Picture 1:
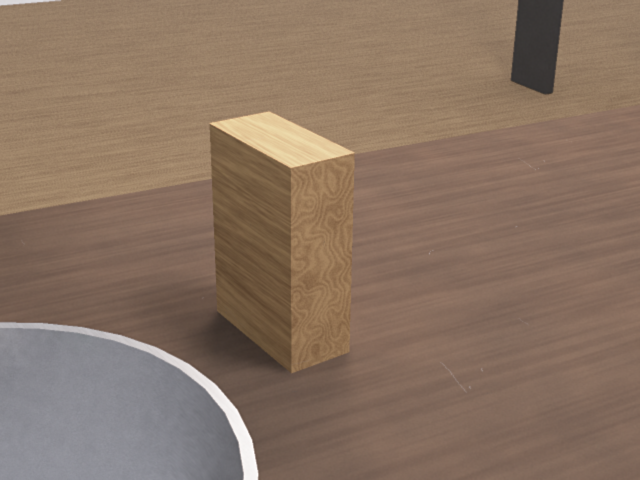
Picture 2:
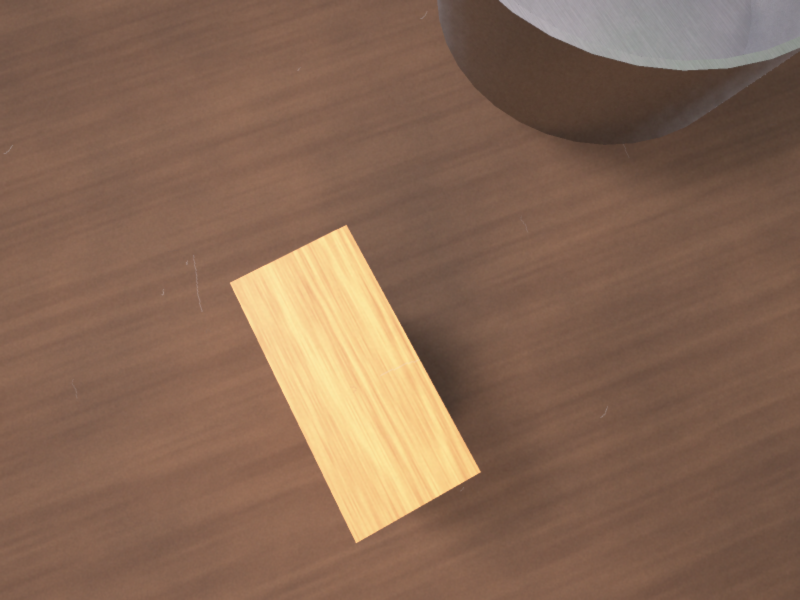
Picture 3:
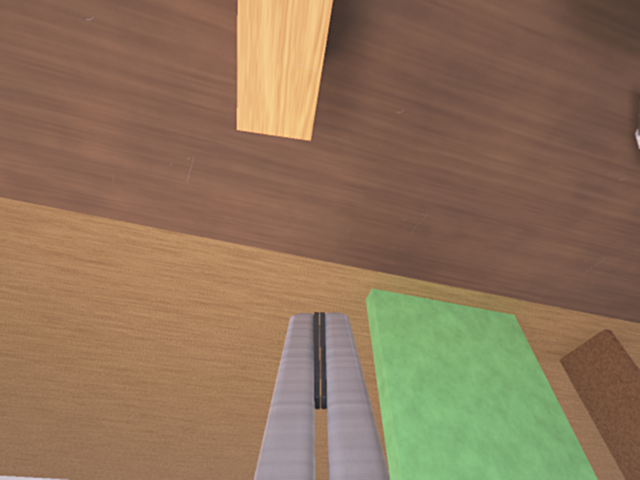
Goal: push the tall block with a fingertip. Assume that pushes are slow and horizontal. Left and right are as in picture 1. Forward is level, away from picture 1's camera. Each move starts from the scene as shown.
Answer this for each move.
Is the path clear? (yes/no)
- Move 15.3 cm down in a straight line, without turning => no
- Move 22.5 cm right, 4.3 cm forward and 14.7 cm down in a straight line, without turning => yes
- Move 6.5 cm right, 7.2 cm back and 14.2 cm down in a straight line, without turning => no
